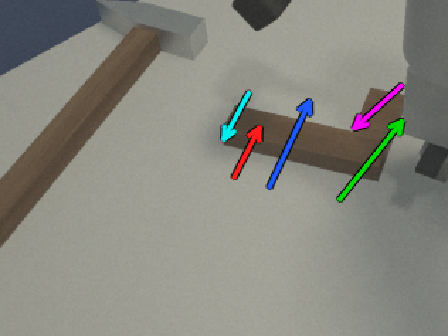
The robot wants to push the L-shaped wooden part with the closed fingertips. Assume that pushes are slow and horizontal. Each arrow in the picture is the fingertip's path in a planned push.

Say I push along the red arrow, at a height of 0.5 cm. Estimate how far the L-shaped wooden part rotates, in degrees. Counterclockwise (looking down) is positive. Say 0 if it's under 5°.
-21
